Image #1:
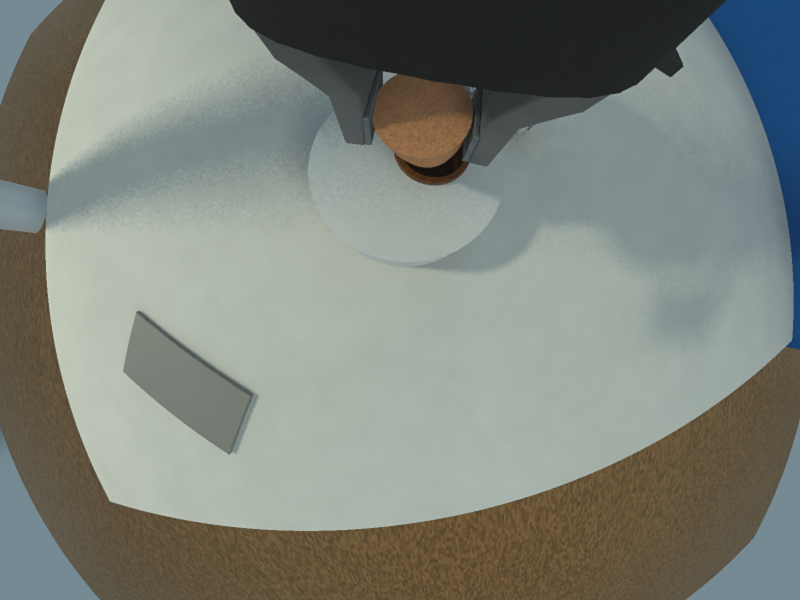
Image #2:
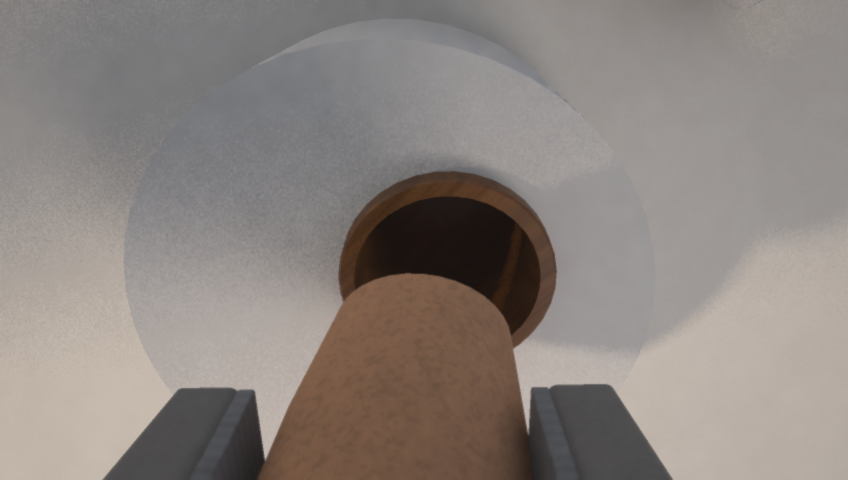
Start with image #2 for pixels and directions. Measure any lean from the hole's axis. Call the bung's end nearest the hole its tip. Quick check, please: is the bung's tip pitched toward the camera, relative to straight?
Yes
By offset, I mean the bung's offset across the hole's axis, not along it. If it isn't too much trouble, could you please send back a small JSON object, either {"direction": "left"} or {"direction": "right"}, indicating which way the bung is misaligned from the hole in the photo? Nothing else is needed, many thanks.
{"direction": "left"}
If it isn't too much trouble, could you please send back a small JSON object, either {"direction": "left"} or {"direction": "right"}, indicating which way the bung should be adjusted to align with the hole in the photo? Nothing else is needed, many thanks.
{"direction": "right"}
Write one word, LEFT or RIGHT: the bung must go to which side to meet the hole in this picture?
RIGHT
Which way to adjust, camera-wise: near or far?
Near.
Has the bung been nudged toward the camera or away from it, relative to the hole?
Away from it
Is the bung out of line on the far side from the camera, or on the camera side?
On the far side from the camera, 2.5 mm.
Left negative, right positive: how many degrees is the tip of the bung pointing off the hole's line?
6°
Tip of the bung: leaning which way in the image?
Right
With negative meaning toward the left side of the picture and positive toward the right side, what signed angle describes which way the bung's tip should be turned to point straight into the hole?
-6°
